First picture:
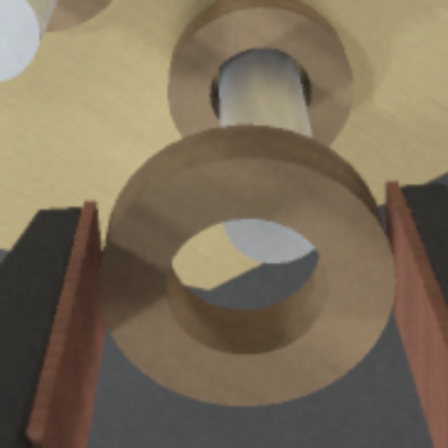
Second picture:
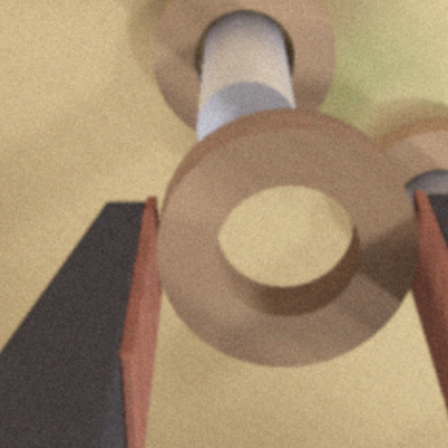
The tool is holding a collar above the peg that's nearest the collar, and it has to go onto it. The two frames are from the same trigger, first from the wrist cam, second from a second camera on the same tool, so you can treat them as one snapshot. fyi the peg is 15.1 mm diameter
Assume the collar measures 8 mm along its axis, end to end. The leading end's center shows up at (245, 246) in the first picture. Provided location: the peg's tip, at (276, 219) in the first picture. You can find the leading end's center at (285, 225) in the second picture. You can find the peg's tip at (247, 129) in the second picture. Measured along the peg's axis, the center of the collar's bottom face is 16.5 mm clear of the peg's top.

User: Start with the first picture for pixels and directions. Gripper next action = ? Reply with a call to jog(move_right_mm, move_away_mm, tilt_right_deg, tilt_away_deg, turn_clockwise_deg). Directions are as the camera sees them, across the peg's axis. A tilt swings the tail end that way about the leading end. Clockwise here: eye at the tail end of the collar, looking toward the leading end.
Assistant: jog(4.5, 8.1, 0, 1, 0)
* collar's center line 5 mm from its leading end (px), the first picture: (246, 272)
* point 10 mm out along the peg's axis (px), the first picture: (282, 264)
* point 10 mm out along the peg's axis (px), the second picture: (248, 153)
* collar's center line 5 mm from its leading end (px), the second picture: (287, 241)
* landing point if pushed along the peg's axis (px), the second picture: (279, 178)
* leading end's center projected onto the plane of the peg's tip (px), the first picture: (240, 173)
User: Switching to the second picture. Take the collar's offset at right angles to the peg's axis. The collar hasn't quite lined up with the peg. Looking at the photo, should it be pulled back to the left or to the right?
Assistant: It should be pulled back to the left.
